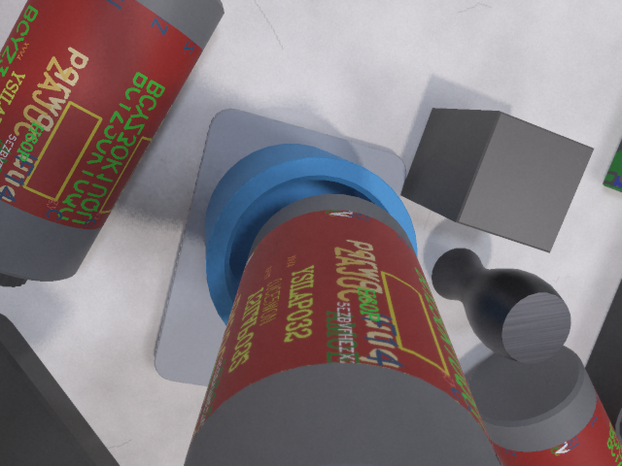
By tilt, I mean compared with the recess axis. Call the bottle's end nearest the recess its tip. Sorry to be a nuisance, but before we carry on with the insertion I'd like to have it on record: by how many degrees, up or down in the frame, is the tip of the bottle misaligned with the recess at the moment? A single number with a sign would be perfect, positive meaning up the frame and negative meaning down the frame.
+8°
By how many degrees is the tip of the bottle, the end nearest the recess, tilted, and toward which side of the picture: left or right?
12° to the right
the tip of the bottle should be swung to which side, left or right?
left
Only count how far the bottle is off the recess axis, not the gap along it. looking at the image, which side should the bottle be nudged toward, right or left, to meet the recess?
left
